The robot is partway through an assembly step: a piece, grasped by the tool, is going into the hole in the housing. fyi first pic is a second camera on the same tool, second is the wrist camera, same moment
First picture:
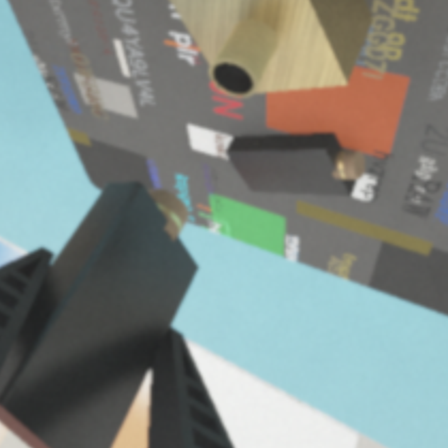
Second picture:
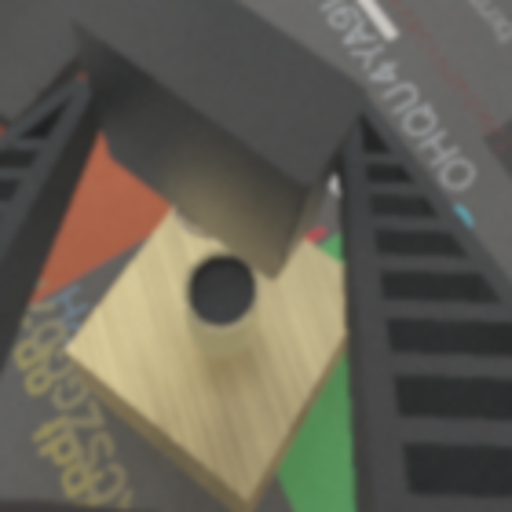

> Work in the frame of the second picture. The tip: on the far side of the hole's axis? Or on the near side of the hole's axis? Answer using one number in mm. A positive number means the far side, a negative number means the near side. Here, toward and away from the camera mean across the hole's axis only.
0
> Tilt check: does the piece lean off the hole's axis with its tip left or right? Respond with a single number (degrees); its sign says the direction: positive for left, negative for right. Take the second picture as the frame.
1.3
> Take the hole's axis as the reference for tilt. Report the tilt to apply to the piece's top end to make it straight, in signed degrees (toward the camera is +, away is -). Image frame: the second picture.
-7.5°
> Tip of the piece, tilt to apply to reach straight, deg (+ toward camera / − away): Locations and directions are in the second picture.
7.5°
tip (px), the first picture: (167, 205)
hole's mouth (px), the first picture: (232, 78)
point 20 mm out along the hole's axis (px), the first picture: (212, 114)
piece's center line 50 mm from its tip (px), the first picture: (92, 333)
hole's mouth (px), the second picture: (222, 289)
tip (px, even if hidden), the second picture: (211, 195)
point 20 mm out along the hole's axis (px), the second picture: (221, 263)
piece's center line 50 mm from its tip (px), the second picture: (213, 120)
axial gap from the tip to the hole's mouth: 62 mm
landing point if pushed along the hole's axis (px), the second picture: (215, 288)
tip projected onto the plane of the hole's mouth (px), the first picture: (235, 81)
